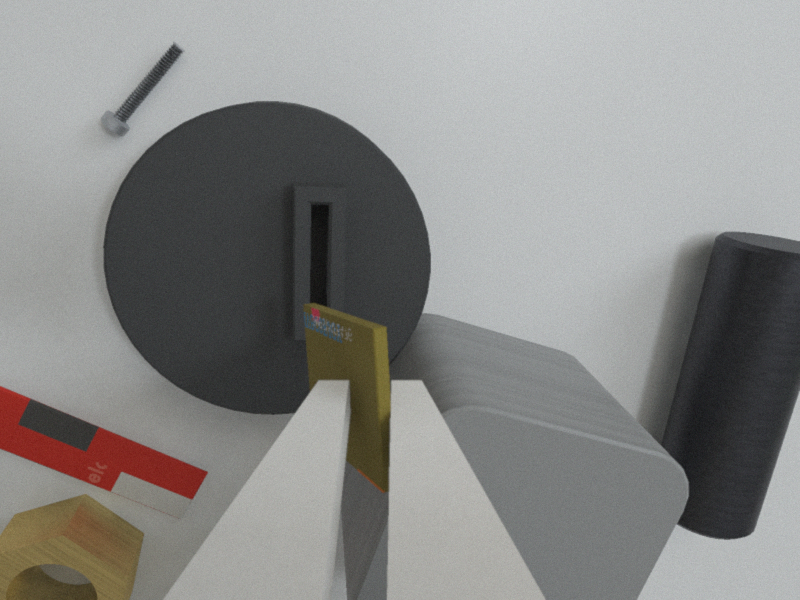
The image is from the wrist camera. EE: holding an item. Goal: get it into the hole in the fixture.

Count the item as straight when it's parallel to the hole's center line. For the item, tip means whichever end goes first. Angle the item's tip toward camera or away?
toward
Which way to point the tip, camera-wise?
Toward the camera.
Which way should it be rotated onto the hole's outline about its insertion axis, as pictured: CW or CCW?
CW
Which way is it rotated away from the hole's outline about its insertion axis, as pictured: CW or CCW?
CCW
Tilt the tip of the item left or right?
Right
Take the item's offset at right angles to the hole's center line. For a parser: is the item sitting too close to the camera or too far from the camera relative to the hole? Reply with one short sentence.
It is too far from the camera.
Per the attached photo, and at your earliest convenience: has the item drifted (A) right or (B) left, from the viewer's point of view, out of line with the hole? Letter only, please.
B
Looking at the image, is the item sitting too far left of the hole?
Yes
